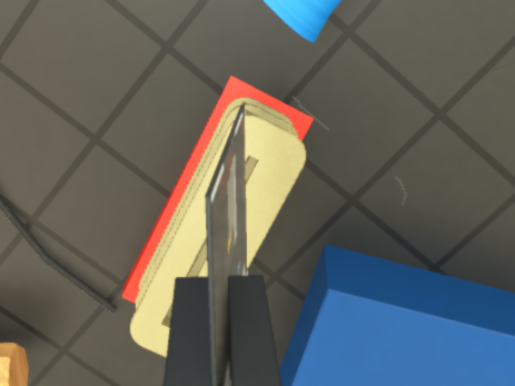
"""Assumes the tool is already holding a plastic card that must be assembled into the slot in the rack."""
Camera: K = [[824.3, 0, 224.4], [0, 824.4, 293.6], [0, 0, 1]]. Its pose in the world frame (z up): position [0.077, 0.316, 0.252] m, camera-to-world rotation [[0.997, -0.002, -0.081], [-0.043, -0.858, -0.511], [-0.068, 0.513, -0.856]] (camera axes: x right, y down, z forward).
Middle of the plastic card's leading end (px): (244, 215)
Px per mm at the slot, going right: 3.5
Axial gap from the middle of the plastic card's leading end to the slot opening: 27.0 mm

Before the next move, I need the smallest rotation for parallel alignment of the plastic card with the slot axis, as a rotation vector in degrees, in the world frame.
[0, 5, -1]
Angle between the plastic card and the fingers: 23 degrees
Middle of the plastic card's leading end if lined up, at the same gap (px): (207, 277)
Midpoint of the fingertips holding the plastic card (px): (220, 307)
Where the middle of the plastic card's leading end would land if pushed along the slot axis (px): (240, 188)

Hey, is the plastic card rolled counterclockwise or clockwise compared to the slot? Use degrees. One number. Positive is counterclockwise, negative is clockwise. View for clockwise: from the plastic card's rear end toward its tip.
28

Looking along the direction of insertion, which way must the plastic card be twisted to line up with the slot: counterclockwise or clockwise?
clockwise

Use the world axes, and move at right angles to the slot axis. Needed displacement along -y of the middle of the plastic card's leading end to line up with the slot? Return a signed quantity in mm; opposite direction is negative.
15.7

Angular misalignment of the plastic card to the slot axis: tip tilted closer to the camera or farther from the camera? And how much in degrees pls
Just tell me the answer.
0 degrees

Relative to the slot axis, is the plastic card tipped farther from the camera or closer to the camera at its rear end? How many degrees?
0 degrees

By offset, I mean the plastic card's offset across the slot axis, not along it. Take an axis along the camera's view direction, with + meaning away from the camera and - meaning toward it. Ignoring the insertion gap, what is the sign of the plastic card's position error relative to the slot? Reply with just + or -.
-

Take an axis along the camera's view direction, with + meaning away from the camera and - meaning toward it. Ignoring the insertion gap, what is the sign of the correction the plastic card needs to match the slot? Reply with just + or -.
+

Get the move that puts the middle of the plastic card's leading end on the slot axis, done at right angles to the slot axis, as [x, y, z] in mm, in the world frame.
[-9.7, -15.7, 3.5]

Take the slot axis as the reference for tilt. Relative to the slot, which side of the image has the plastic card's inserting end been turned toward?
Right

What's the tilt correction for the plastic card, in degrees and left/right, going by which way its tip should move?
5° left

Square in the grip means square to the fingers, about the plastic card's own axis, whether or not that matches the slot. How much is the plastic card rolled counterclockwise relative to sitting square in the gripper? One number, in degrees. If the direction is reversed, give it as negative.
0

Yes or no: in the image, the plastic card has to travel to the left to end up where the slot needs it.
Yes

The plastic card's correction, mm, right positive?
-10.1 mm

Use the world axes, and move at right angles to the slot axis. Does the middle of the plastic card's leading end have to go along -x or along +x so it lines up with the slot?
-x
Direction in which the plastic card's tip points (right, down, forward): [0.08, -0.36, 0.93]
